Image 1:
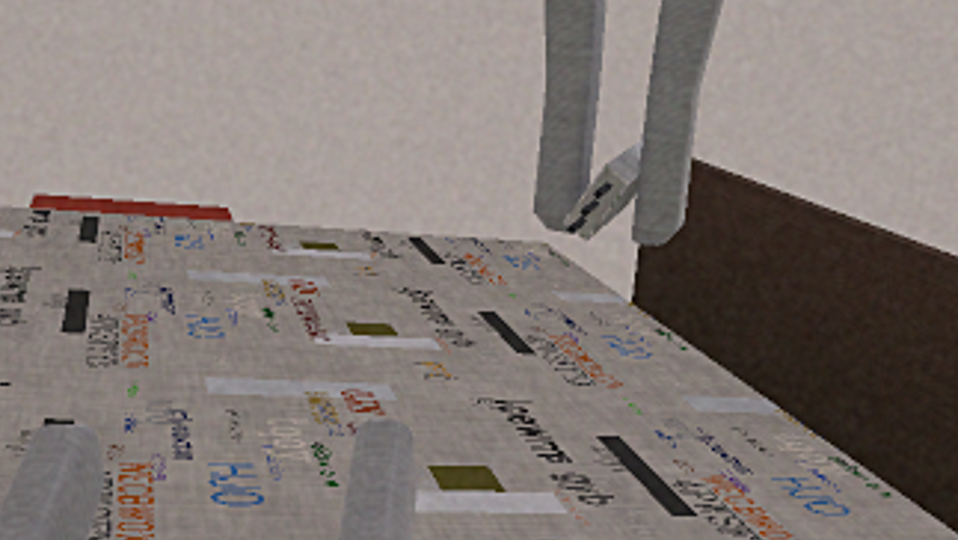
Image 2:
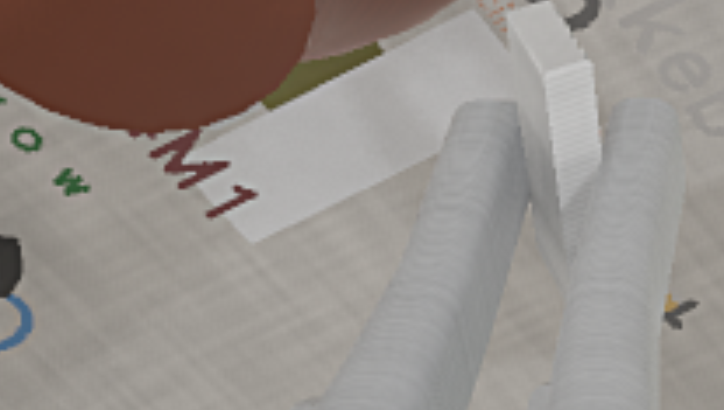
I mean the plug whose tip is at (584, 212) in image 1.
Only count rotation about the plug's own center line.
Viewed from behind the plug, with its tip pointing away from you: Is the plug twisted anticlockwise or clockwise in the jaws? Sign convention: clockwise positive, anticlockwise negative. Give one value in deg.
-30
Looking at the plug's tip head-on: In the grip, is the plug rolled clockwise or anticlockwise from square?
Clockwise
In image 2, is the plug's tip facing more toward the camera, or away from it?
Away
